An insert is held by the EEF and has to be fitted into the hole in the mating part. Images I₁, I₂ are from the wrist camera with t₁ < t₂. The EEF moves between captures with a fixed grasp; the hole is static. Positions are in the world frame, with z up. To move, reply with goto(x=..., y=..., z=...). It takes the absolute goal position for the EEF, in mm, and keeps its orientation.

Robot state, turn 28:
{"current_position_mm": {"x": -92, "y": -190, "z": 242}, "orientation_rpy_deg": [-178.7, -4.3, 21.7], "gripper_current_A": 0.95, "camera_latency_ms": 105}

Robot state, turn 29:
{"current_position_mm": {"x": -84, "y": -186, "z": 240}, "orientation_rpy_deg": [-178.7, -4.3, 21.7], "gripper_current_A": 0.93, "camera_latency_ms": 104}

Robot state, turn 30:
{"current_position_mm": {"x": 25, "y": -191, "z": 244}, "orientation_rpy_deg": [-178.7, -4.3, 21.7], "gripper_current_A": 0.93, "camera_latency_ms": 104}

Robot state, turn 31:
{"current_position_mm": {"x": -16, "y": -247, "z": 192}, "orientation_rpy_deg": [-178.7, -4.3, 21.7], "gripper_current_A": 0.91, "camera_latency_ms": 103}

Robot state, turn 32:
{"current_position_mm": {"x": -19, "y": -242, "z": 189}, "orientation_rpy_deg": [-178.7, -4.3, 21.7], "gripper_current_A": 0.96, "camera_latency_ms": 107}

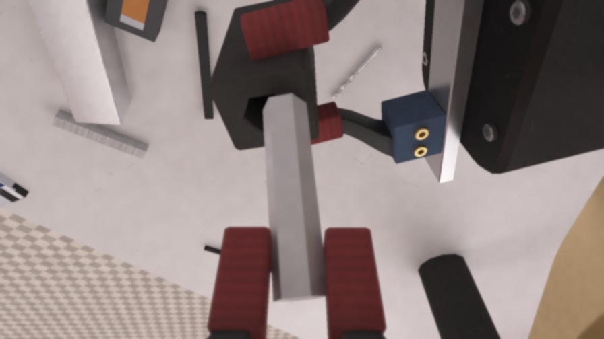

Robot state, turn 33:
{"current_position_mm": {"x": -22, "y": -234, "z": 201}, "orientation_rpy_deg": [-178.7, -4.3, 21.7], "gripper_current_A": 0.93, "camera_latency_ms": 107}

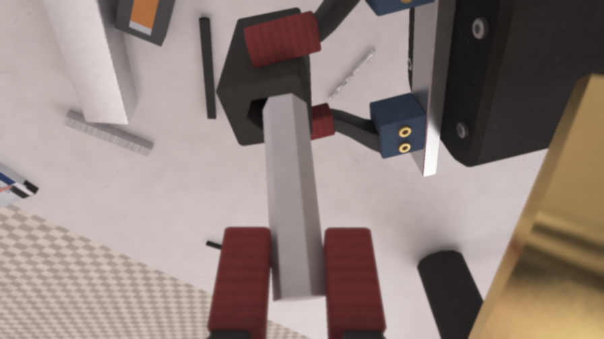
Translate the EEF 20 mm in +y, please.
goto(x=-22, y=-214, z=201)
